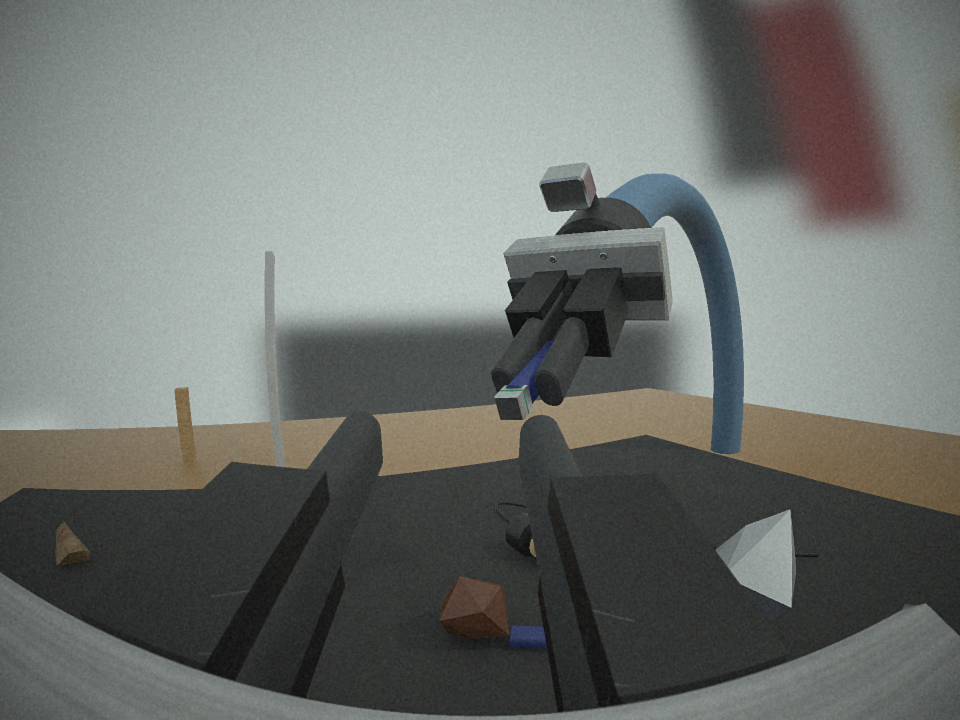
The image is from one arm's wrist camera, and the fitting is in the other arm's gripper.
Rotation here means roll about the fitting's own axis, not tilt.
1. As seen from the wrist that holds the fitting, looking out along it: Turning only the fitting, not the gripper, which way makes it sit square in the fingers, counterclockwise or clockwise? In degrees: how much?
4 degrees counterclockwise

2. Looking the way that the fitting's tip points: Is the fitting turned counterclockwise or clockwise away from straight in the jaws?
Clockwise

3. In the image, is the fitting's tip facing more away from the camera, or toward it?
Toward
